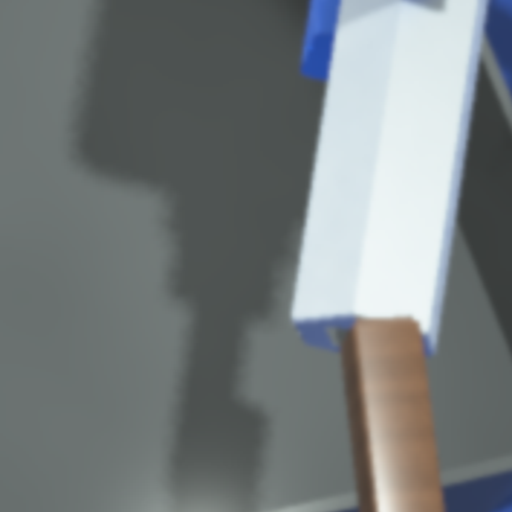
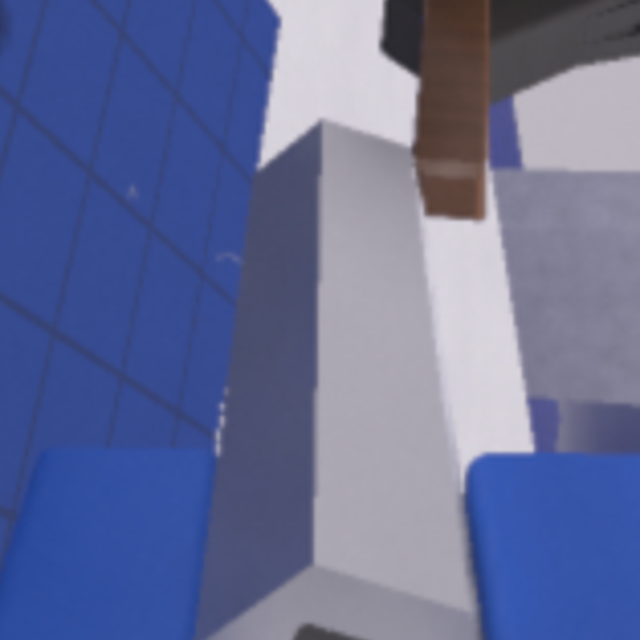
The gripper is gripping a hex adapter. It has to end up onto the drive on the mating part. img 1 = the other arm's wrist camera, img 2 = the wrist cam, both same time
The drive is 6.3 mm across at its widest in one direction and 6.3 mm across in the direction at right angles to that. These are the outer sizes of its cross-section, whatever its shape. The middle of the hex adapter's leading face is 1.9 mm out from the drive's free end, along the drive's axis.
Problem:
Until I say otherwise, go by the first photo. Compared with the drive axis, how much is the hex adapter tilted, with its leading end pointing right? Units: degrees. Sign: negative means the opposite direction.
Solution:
-15

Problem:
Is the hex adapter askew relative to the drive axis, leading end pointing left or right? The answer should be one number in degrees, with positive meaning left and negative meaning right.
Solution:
+15

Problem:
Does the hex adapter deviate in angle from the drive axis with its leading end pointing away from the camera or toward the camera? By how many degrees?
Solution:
Away, 3°

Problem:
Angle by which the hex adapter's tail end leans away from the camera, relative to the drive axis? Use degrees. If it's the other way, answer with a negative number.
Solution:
-3

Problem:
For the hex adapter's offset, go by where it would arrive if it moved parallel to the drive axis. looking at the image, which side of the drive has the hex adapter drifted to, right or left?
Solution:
left

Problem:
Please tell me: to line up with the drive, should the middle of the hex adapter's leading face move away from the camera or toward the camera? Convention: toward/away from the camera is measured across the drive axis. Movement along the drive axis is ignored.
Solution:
Toward

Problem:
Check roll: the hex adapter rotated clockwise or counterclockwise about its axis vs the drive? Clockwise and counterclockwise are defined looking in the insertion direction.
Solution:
Clockwise

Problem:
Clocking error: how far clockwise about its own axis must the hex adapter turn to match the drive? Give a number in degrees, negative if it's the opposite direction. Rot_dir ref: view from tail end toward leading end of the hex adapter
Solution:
-19
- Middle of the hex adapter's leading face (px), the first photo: (363,339)
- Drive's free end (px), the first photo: (378,326)
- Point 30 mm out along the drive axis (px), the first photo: (341,24)
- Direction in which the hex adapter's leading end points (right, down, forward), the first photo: [-0.16, 0.98, -0.08]
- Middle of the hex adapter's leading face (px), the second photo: (340,199)
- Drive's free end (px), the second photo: (448,197)
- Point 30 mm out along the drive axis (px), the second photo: (434,525)
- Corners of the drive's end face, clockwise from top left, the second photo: (416,171), (481,175), (479,223), (416,219)
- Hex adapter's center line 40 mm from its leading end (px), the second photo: (344,569)
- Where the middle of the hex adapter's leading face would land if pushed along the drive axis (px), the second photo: (342,184)
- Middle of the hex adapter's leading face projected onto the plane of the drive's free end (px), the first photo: (365,358)
